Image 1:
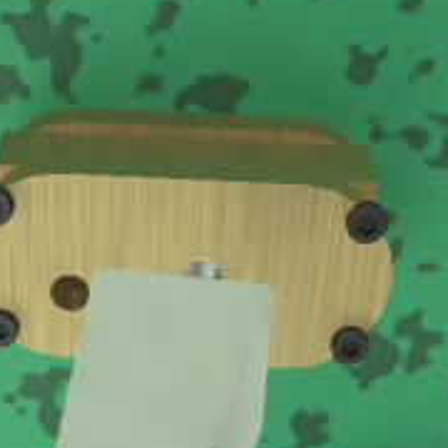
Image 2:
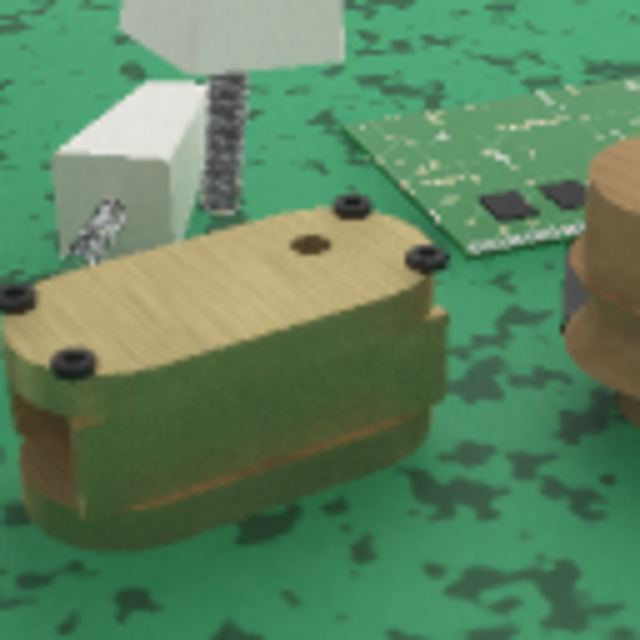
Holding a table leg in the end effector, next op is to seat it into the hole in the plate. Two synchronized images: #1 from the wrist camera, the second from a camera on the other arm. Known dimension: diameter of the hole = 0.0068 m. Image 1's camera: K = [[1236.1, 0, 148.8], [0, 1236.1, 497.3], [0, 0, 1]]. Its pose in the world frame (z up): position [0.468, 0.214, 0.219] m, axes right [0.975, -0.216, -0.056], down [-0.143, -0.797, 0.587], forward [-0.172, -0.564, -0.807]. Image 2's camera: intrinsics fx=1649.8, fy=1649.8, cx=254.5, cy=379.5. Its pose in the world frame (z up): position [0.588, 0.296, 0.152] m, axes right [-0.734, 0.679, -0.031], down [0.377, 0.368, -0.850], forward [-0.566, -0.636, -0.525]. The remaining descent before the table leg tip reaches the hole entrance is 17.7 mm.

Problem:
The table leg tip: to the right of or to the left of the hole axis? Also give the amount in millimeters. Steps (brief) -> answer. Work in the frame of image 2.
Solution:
Tip at (220, 207), hole at (310, 245)
Gap along the axis ≈ 17.7 mm
Pushed straight in, it lands at (225, 314)
Its miss has a component of 87.2 px left
Scale that way ≈ 6.49 px/mm
Offset = 87.2 / 6.49 = 13.4 mm
Answer: left, 13.4 mm
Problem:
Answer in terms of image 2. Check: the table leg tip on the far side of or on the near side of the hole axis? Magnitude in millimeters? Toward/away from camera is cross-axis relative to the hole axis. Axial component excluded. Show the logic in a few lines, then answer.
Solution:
Image 2: tip at (220, 207), hole at (310, 245)
Image 1: tip at (204, 276), hole at (70, 293)
Let g be the gap along the axis, d the offset away from image 2's camera, and s the offset to the right in image 2
s ≈ -13.4 mm
In image 2 it looks 5.7 mm out along the axis: 0.89 g + 0.45 d + 0.01 s = 5.7
In image 1 it looks -7.3 mm out along the axis: 0.46 g + 0.85 d - 0.24 s = -7.3
Solving: g = 17.6 mm, d = -21.9 mm
Answer: near side, 21.9 mm
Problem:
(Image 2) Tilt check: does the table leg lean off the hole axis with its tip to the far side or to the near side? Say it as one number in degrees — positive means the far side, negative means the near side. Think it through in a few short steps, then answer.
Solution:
Tip at (220, 207)
20 mm back along its center line: (228, 71)
If it were straight, that would be at (214, 74)
The difference has a component of 3.6 px to the far side
At about 2.68 px/mm, that's 3.6 / 2.68 = 1.3 mm
Its back end leans asin(1.3 / 20) = 4° that way, so its tip points to the near side
Answer: -4
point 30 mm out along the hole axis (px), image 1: (48, 384)
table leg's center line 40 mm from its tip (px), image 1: (160, 420)
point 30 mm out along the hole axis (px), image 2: (308, 66)
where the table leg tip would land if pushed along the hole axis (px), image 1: (206, 227)
